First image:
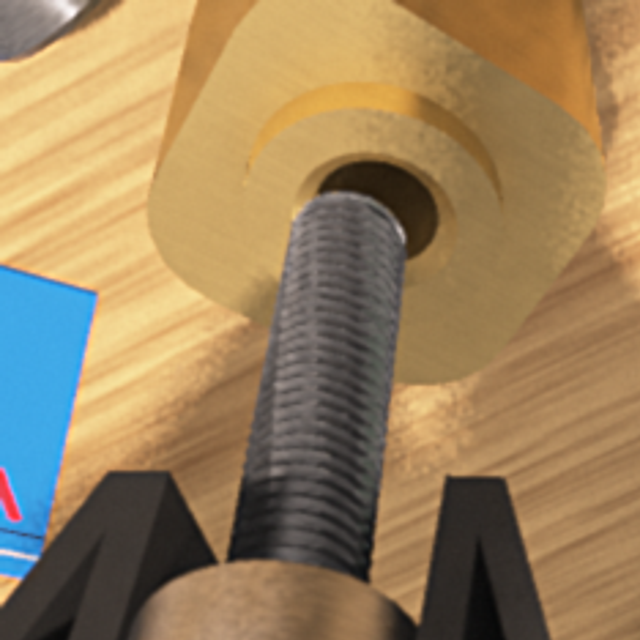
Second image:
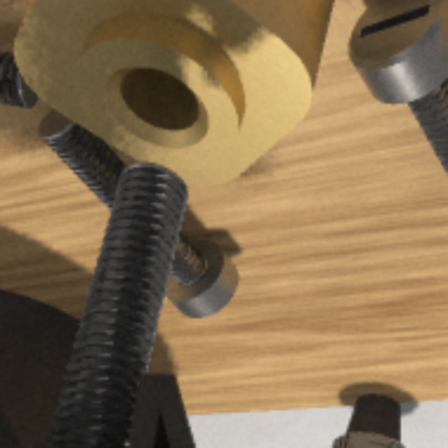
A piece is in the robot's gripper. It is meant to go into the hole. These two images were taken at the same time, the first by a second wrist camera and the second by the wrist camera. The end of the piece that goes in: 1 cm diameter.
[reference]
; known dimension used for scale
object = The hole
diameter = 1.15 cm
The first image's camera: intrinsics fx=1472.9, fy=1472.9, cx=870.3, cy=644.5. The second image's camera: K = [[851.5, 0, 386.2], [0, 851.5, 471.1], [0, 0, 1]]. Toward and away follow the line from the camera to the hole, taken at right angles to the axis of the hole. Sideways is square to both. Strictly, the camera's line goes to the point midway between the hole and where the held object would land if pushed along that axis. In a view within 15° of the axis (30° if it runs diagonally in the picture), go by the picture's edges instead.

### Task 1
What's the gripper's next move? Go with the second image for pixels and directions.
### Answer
Swing the piece's tail end 2° left, pivoting on its tip. Move the piece 3 mm left and 4 mm towards the camera. Then push it straight in.
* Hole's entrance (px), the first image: (376, 224)
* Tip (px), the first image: (349, 237)
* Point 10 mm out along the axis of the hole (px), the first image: (373, 283)
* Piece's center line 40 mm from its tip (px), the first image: (302, 546)
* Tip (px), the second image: (155, 184)
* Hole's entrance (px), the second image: (157, 109)
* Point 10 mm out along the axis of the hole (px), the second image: (140, 162)
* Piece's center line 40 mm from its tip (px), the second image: (92, 430)
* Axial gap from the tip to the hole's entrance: 10 mm
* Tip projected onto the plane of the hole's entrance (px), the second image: (170, 134)
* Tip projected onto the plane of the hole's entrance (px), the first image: (354, 181)
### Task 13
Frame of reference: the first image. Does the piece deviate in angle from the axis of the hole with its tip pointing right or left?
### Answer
Right
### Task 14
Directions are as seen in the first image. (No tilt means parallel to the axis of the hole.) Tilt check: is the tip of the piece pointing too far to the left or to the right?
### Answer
right
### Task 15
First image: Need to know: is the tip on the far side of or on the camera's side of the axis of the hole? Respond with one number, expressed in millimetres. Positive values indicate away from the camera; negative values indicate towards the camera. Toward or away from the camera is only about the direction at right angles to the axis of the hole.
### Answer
-4
